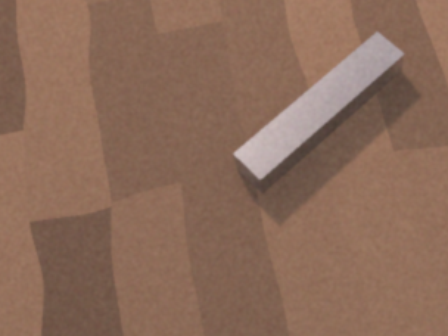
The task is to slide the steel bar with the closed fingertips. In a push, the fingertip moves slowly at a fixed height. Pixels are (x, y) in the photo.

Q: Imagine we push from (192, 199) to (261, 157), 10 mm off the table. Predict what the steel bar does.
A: It slides along with almost no turn.
